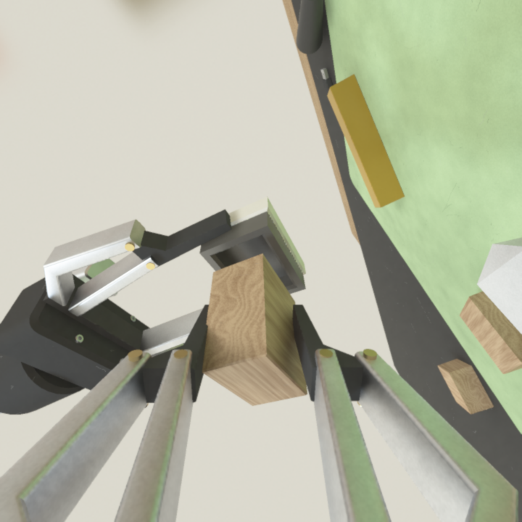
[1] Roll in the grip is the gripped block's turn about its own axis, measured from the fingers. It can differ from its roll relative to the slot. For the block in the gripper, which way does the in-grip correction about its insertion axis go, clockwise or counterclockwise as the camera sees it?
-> clockwise
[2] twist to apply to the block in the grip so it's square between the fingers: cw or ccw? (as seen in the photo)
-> cw
